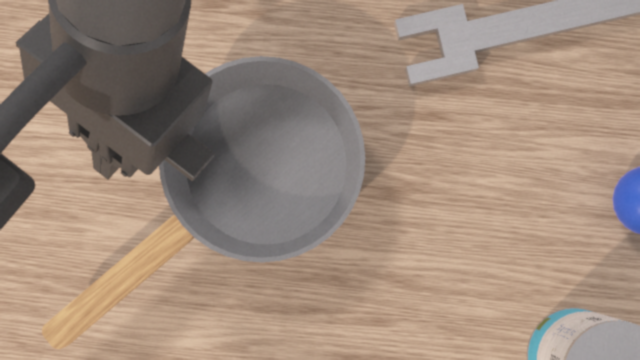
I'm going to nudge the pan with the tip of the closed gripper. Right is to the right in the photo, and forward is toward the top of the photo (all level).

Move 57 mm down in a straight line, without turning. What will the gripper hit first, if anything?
Nothing
